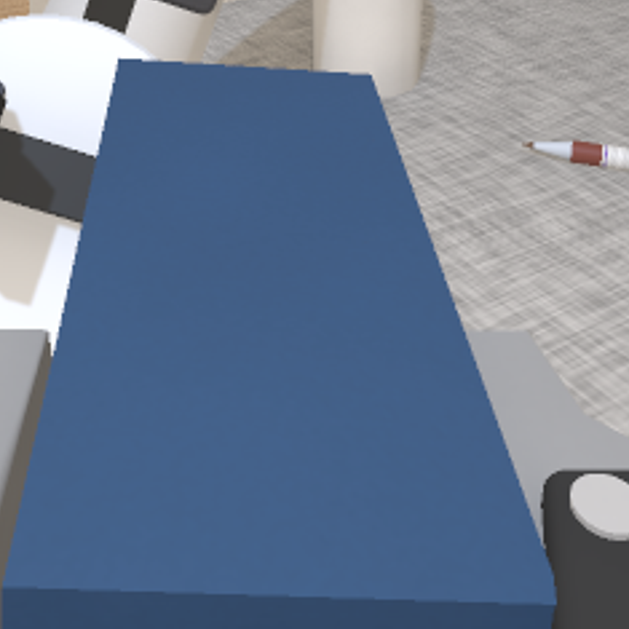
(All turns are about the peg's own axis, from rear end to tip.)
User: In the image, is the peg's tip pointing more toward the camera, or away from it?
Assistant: Away
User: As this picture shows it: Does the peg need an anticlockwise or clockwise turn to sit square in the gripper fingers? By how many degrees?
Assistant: 5 degrees anticlockwise
